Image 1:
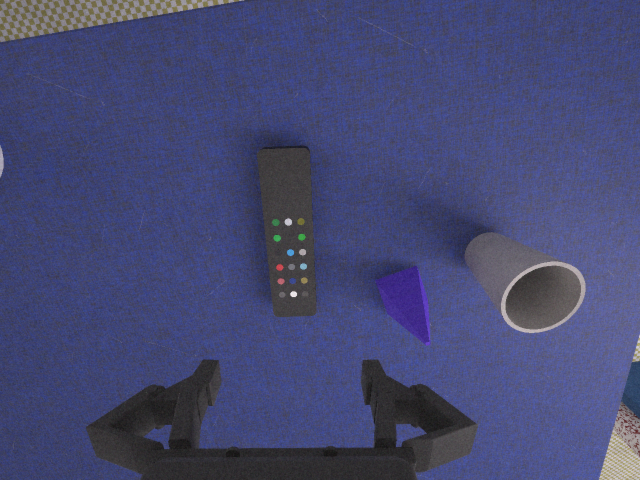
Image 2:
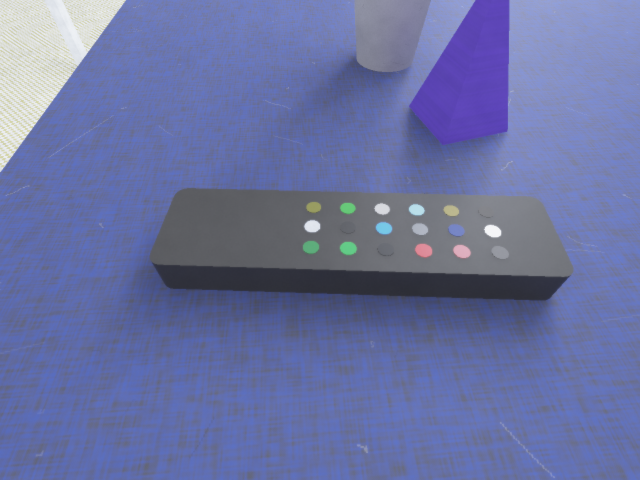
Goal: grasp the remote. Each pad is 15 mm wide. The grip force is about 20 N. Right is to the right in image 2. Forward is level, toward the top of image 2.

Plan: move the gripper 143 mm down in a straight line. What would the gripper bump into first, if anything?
Nothing
